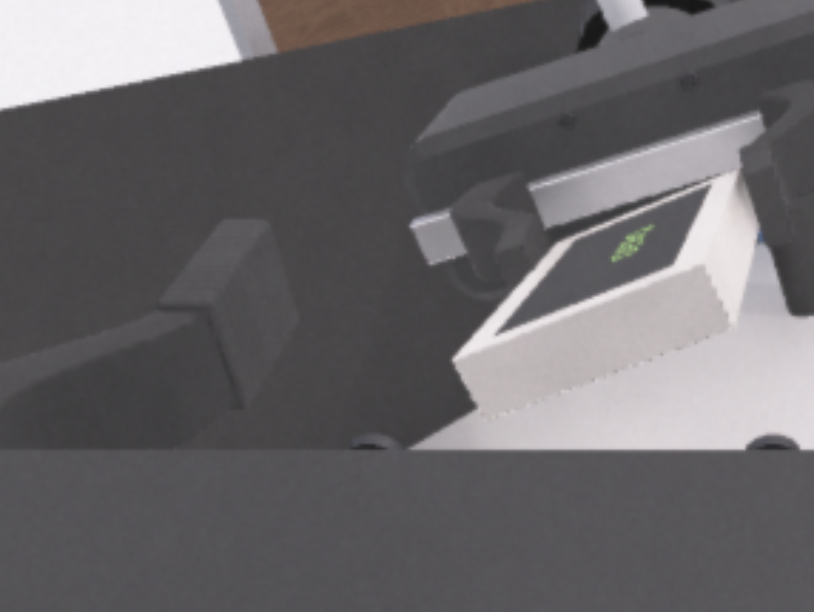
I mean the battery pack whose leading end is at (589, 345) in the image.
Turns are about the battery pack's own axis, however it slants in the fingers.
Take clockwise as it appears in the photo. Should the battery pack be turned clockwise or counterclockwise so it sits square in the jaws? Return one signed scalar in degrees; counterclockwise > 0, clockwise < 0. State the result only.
-6
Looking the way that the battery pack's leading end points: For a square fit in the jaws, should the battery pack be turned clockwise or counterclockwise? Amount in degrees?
counterclockwise, 6 deg
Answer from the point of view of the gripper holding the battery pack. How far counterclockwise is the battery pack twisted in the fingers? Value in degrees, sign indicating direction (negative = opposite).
-6
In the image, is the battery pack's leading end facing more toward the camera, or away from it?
toward
